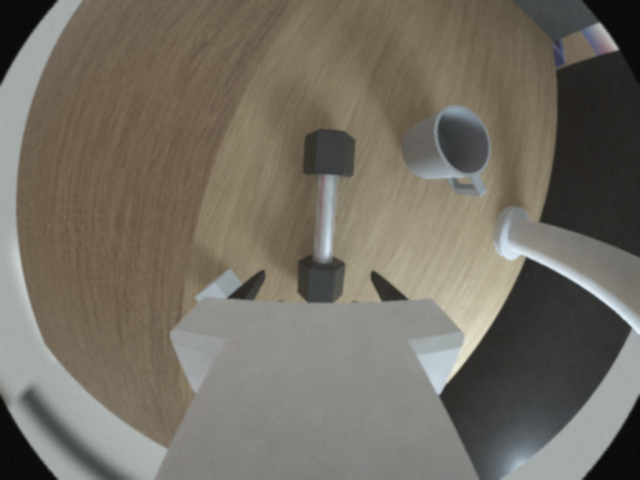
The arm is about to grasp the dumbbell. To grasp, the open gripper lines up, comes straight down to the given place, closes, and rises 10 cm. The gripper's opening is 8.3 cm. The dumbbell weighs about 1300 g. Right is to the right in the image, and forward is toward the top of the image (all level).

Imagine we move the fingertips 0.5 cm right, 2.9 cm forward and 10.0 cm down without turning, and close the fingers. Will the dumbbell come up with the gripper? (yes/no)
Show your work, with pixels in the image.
Open fingertips: (287, 219) and (357, 220)
Their height above the table: 1.9 cm
Way in: clear.
The fingers overlap it by 1.8 cm from their tips.
Width at the pads: 2.4 cm
Once gripped, the pads press on it head-on.
Weight: about 1300 g
Center of mass: (325, 219), 0.2 cm horizontally from the middle of where it's gripped
The pads can hold that.
Answer: yes

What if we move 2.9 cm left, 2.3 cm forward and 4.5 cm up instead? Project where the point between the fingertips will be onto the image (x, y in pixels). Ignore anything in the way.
(265, 267)

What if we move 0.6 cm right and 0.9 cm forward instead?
(325, 264)

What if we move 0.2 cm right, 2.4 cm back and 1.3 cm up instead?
(320, 309)

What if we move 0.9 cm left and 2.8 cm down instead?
(308, 263)
